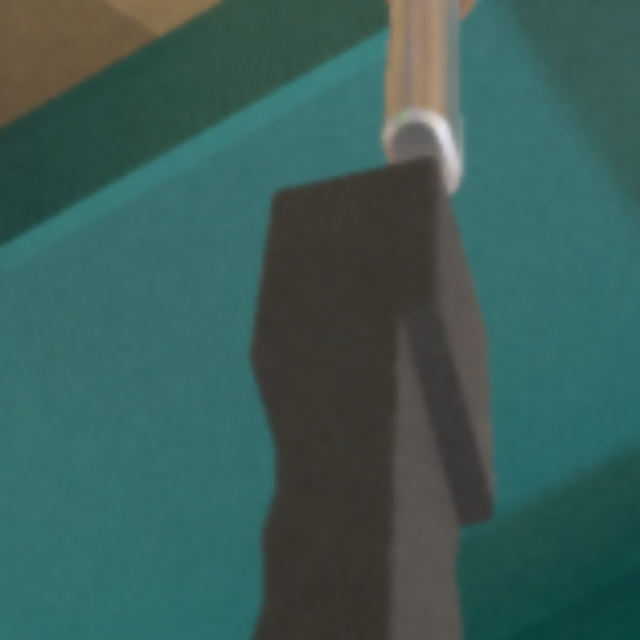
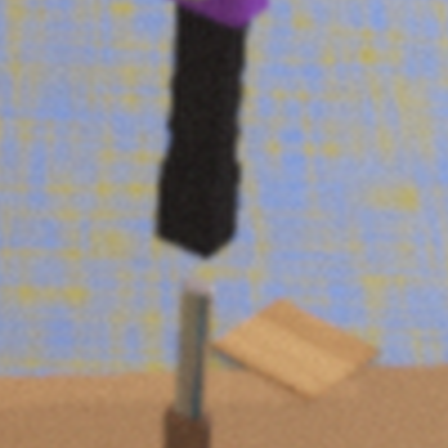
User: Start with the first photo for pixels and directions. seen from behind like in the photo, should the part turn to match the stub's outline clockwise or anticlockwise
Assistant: anticlockwise

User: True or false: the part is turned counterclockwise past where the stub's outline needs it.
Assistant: False

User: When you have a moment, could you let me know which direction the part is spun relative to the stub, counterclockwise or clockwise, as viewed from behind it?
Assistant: Clockwise

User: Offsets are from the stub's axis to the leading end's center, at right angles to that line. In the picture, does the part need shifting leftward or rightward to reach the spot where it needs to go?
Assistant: It needs shifting rightward.

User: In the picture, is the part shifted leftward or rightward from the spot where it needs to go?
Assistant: It's shifted leftward.

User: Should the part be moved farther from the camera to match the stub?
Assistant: No

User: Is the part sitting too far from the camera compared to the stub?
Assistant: Yes
